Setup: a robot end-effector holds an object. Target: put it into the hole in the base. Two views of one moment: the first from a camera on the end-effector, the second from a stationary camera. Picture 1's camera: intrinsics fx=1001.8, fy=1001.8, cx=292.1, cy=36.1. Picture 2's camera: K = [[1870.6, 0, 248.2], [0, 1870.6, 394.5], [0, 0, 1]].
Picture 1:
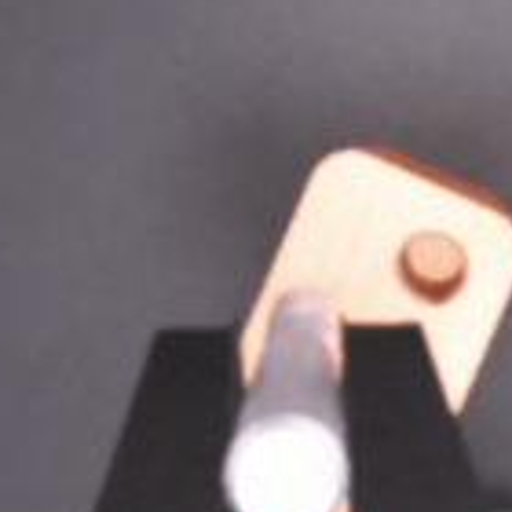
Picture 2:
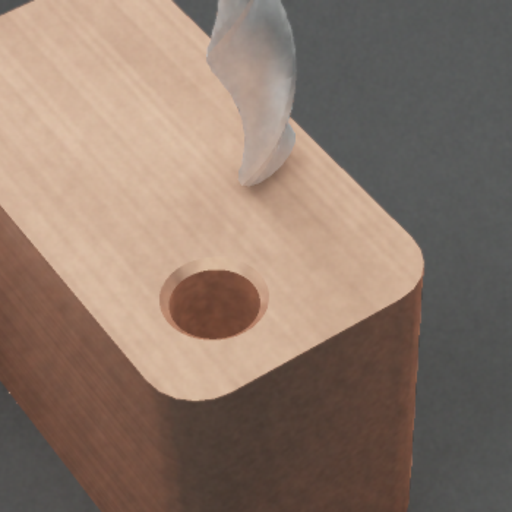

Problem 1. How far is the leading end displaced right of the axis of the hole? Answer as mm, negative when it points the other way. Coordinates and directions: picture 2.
7
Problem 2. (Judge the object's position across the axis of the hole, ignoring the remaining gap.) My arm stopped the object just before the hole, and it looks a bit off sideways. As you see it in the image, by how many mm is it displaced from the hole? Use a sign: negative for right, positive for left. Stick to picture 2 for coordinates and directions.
-7 mm
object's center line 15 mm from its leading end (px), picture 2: (253,74)
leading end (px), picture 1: (302,302)
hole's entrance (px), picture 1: (431,268)
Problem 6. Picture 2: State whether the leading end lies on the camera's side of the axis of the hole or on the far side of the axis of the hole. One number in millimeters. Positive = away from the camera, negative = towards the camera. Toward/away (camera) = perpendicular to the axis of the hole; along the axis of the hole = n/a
21
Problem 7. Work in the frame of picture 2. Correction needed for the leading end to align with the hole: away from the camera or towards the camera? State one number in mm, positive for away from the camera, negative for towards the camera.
-21
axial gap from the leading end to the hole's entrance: 1 mm
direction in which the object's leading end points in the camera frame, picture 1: [0.03, 0.09, 1.00]
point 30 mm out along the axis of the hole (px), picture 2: (200,100)
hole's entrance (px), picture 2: (214,297)
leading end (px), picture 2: (266,156)
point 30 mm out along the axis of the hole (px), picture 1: (422,299)
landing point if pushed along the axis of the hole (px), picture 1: (303,301)
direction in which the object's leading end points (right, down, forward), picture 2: [0.11, 0.50, 0.86]
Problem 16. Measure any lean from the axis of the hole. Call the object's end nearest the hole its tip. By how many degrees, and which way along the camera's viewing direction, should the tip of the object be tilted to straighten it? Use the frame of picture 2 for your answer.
7° toward the camera
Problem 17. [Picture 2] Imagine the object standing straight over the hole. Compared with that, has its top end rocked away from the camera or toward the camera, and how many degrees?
Toward the camera, 7 degrees.
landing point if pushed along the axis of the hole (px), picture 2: (267,163)
